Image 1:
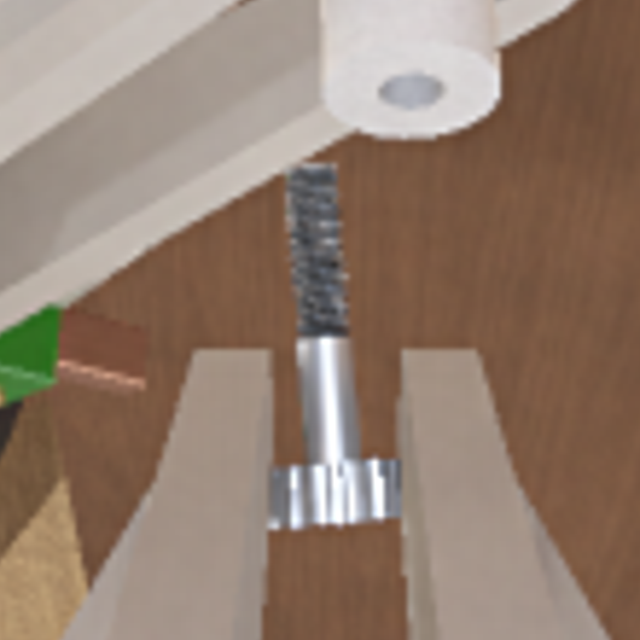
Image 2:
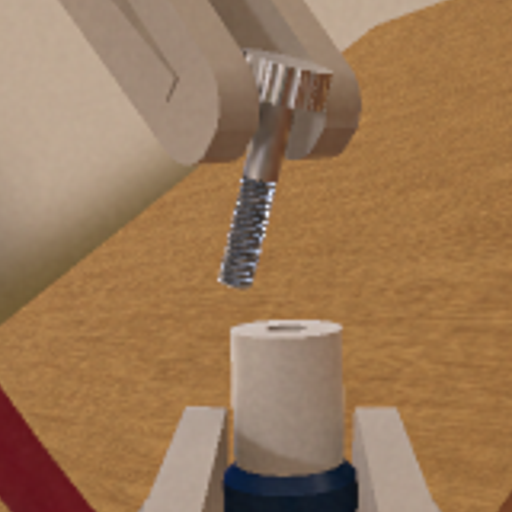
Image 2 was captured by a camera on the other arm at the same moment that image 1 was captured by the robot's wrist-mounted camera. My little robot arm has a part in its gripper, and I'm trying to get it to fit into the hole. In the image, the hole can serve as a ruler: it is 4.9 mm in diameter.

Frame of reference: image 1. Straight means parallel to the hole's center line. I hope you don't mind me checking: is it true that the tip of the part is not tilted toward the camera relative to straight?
No
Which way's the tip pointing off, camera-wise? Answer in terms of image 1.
Toward the camera.
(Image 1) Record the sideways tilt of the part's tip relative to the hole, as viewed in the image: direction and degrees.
Left, 3°
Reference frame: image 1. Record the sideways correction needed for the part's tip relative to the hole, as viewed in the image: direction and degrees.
Right, 3°
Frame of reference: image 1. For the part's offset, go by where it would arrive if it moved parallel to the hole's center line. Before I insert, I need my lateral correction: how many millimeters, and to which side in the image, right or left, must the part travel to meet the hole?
7.5 mm, right
